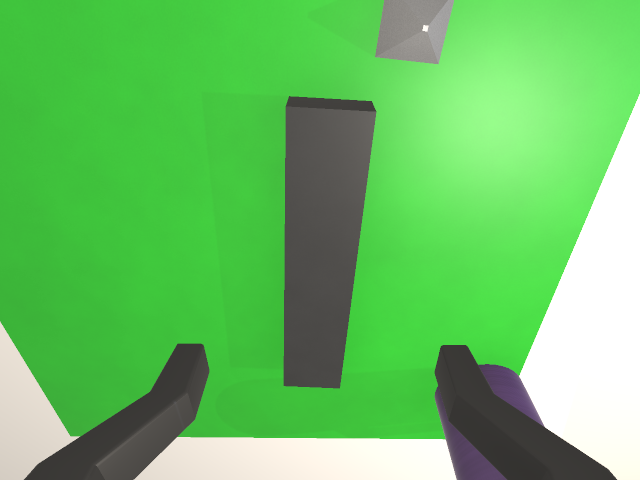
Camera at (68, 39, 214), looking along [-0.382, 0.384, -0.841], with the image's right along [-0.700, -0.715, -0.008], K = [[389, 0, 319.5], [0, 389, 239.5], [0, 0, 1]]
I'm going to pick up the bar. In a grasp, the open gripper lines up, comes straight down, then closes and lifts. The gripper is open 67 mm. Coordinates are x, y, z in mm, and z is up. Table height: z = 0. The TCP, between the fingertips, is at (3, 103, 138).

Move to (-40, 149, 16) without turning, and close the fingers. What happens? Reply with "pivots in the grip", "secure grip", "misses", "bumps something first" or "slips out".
secure grip

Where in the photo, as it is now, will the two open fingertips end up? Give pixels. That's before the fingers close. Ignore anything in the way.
(265, 274) and (370, 274)
